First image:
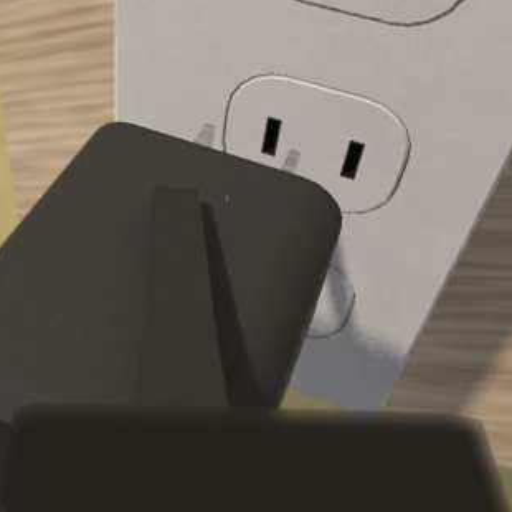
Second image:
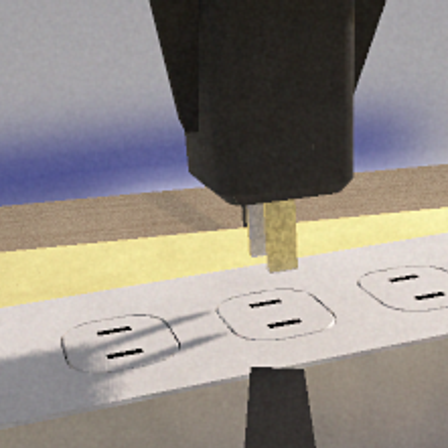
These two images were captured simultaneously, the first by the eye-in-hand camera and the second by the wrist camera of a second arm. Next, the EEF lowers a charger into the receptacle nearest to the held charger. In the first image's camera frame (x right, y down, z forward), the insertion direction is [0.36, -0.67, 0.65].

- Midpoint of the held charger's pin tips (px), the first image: (250,153)
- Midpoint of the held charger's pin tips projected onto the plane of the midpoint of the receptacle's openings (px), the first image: (266,121)
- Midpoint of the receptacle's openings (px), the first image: (311,148)
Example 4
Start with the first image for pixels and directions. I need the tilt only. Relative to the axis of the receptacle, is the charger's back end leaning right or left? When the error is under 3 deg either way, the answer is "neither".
neither
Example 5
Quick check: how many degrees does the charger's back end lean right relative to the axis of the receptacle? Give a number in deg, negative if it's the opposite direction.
-1
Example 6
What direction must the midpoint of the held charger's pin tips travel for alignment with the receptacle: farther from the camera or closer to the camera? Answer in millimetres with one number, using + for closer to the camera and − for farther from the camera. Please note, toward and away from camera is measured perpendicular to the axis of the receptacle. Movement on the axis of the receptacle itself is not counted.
-1.3
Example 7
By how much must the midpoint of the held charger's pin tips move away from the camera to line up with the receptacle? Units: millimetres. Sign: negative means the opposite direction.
1.3
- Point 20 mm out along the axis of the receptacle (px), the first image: (274,235)
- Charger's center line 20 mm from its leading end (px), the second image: (267,165)
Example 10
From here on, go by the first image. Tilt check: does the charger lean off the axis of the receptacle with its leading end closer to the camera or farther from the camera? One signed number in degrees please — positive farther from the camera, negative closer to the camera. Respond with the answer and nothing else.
1
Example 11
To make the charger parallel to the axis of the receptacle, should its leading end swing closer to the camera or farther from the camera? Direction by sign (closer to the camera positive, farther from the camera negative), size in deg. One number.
1
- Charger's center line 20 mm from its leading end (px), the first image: (199,243)
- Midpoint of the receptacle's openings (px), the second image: (274,313)
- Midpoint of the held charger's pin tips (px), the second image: (272,263)
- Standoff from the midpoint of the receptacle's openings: 8.3 mm
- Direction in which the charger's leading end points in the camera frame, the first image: [0.38, -0.65, 0.66]
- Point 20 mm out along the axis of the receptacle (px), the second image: (268,218)
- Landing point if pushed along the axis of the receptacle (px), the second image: (275,299)
